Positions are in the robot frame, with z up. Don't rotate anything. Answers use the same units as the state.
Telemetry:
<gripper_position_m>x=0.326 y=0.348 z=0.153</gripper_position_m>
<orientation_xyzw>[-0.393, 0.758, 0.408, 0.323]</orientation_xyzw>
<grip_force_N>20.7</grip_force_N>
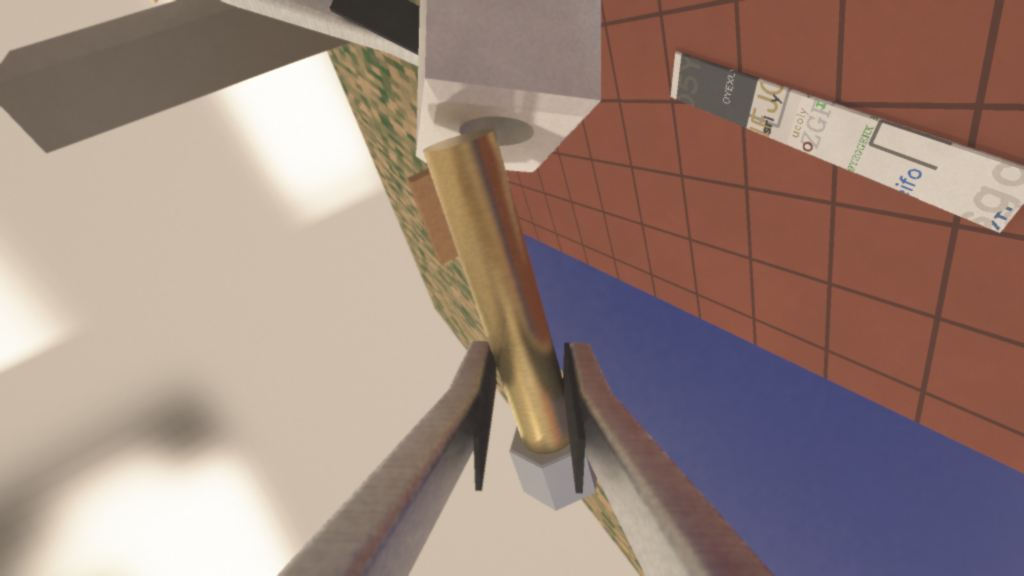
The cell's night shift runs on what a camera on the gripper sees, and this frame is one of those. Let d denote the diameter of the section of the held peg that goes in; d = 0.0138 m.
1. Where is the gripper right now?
x=0.326 y=0.348 z=0.153

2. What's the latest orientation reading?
[-0.393, 0.758, 0.408, 0.323]
